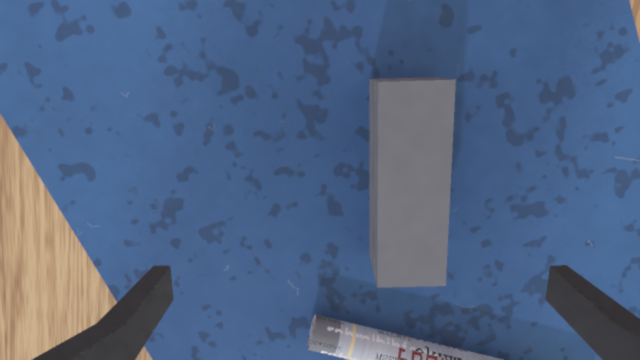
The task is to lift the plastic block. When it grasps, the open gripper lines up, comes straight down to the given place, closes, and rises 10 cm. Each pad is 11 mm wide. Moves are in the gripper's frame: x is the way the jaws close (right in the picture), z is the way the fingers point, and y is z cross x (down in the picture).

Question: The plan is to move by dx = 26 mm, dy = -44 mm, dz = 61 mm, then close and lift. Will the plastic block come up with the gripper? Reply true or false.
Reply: true

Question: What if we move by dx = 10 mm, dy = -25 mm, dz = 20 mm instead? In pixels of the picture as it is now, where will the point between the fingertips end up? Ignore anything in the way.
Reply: (386, 178)

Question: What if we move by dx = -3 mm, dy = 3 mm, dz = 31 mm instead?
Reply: (343, 249)

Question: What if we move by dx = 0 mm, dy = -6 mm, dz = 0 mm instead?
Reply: (359, 262)

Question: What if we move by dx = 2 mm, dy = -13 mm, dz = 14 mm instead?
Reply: (363, 222)

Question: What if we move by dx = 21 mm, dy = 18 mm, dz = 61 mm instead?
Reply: (397, 253)

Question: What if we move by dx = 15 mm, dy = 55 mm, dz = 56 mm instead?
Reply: (382, 335)
